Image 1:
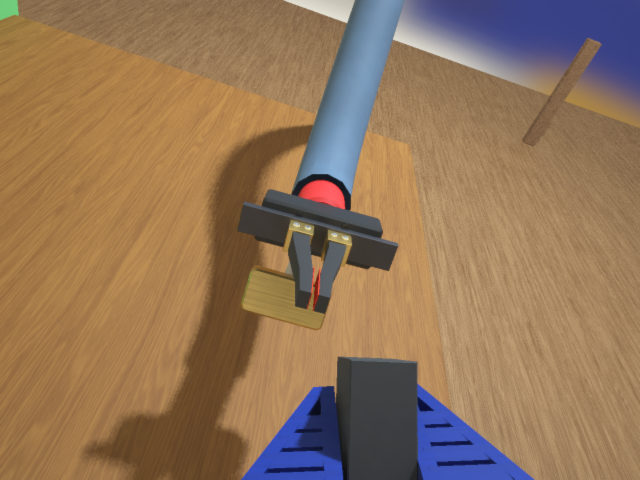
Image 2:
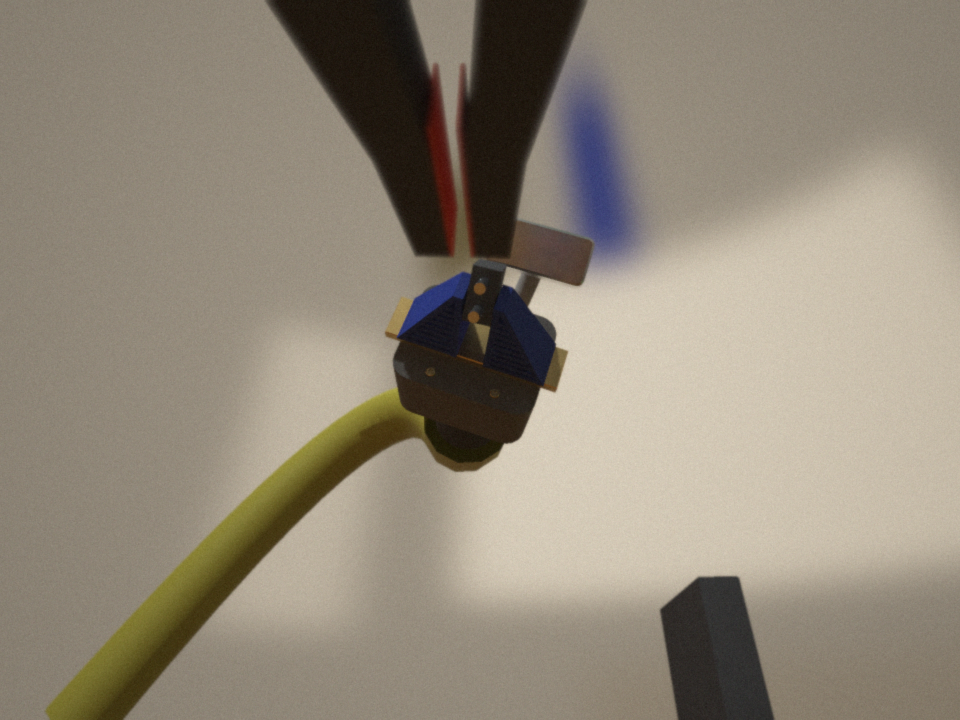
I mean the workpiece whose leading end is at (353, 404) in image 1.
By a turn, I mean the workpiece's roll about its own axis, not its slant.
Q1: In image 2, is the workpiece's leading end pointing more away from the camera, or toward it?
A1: Toward

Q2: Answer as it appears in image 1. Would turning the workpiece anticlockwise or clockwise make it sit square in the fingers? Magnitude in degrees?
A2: Anticlockwise, 4 deg

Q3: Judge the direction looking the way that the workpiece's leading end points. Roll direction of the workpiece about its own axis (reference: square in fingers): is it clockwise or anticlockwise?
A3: Clockwise
